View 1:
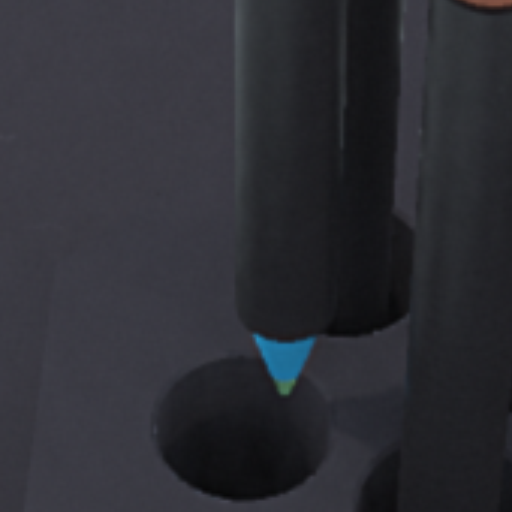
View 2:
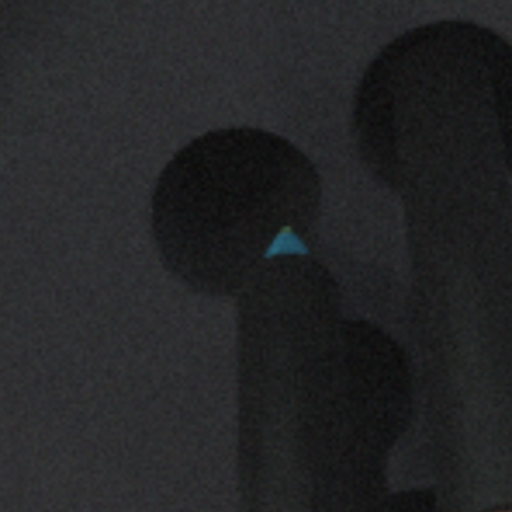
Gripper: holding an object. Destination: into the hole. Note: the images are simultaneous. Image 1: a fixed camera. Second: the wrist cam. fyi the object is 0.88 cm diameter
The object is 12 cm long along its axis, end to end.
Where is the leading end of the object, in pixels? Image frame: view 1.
(284,390)
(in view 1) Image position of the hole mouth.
(244,424)
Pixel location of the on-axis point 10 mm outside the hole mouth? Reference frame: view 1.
(244,359)
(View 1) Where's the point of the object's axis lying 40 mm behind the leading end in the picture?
(289,104)
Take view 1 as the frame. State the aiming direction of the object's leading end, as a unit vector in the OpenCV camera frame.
[0.06, 0.56, 0.83]
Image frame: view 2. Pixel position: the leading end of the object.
(286,230)
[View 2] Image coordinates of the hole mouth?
(239,216)
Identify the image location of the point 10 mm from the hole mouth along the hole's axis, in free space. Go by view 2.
(239,267)
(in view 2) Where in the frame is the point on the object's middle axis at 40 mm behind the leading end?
(294,462)
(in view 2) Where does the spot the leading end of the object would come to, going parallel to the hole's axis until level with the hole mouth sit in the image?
(286,220)
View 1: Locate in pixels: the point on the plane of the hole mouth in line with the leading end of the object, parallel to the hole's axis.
(284,404)
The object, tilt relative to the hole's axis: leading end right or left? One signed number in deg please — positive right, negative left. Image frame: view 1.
0.0
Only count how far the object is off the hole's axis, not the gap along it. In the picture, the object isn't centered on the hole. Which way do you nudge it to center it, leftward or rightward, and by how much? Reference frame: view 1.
Leftward, 4 mm
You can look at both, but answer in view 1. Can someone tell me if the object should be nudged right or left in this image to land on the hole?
It should be nudged left.
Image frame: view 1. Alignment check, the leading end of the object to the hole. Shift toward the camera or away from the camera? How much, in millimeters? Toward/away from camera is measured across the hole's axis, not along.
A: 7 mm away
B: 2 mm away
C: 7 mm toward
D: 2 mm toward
D
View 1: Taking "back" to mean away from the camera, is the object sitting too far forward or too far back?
too far back
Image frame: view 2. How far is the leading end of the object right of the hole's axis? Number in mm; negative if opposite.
4
